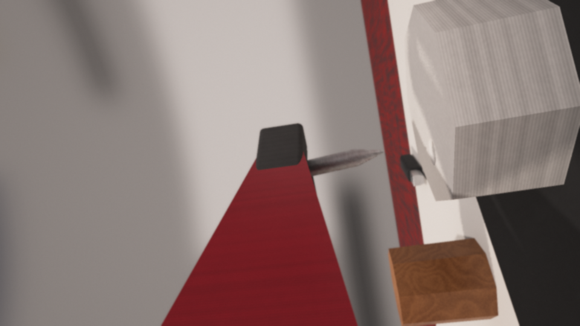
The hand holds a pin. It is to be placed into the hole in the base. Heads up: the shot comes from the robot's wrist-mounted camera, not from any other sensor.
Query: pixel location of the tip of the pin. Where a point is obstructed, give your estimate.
(383, 151)
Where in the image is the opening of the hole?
(432, 151)
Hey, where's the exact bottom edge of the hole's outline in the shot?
(433, 162)
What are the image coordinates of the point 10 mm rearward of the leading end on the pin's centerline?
(343, 160)
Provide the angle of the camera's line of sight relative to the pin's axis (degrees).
89
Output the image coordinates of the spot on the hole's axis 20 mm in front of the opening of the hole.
(351, 164)
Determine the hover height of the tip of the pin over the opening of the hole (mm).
11.8
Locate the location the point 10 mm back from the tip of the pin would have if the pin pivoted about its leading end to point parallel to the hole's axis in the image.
(343, 157)
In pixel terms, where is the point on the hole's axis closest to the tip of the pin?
(383, 159)
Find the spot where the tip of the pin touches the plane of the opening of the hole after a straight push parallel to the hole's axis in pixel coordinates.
(432, 143)
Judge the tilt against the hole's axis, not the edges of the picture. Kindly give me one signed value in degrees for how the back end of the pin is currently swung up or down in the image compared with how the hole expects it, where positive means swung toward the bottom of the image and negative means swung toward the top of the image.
+4°
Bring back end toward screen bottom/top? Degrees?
Toward screen top, 4°
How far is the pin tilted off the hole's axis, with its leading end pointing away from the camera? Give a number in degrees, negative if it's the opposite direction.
-4
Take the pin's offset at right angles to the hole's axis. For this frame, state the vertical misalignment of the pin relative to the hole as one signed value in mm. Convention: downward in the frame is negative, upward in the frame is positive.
+2.0 mm
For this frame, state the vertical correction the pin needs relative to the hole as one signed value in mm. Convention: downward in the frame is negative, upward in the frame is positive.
-2.0 mm
